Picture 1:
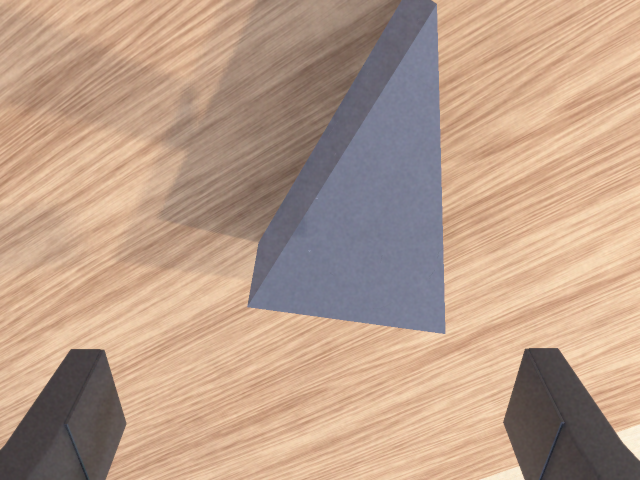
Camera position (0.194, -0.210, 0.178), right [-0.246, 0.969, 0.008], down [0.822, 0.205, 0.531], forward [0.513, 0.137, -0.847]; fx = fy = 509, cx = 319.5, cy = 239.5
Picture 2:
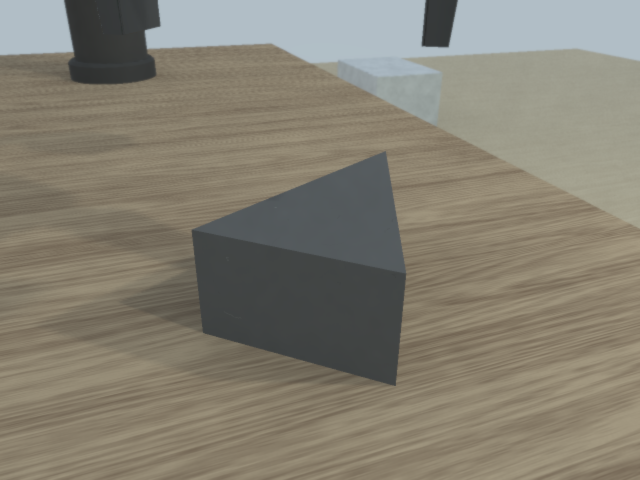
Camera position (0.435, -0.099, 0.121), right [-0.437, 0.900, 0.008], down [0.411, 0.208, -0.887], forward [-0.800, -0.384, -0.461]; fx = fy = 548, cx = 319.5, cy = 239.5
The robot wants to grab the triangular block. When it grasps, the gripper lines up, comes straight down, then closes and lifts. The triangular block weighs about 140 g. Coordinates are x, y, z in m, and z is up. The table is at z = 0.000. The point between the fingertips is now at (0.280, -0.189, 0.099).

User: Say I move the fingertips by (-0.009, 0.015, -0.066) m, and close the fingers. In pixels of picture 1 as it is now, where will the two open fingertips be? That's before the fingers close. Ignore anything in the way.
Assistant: (230, 220) and (500, 220)

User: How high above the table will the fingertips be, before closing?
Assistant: 0.033 m

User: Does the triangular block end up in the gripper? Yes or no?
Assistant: Yes

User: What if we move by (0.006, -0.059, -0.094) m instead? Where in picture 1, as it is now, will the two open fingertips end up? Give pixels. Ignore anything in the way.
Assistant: (37, 174) and (277, 174)

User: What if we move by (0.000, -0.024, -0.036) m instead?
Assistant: (70, 272) and (391, 272)
